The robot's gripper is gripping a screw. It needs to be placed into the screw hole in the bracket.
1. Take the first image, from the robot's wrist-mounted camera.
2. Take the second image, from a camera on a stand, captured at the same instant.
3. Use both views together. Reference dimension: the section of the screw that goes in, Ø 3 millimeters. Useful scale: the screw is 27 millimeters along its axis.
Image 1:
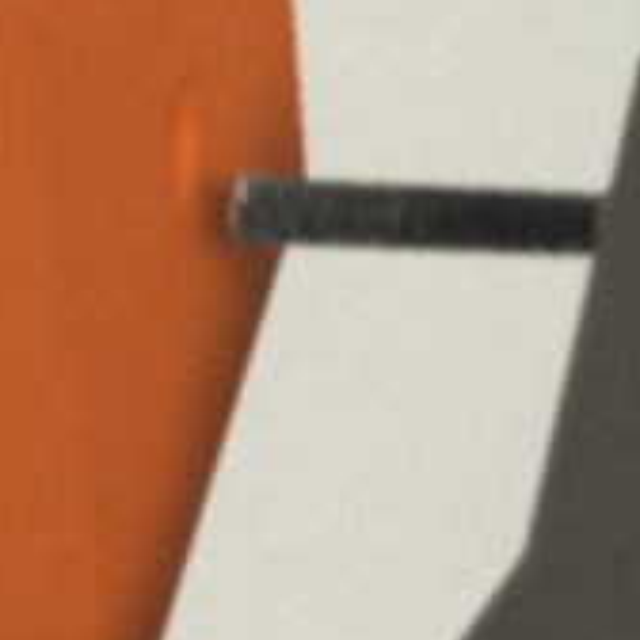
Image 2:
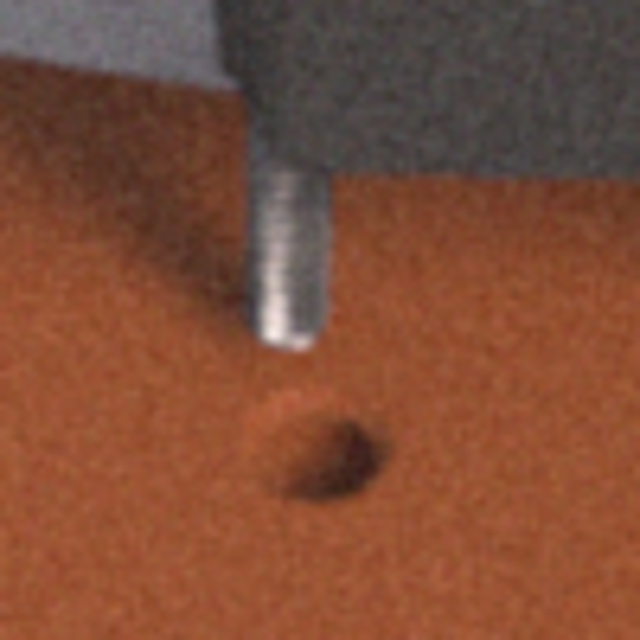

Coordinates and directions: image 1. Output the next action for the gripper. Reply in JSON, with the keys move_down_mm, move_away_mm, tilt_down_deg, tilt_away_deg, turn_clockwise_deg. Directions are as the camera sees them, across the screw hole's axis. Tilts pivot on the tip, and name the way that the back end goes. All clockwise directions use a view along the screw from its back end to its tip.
{"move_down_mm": -2.5, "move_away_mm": -4.0, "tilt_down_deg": 0, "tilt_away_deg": 0, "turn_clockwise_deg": 0}
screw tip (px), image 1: (236, 209)
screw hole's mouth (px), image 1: (181, 143)
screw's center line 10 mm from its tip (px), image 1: (488, 220)
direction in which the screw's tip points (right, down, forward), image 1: [-1.00, -0.04, 0.01]
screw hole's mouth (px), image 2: (315, 444)
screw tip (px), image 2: (286, 319)
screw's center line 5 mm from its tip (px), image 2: (288, 217)
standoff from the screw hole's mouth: 0.14 cm
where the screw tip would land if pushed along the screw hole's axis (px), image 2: (286, 346)
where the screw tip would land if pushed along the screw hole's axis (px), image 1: (201, 208)

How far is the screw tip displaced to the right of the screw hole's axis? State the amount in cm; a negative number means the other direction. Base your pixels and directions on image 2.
-0.11

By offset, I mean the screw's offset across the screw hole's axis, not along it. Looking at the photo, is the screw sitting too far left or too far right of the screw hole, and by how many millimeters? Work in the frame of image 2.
Too far left, 1.1 mm
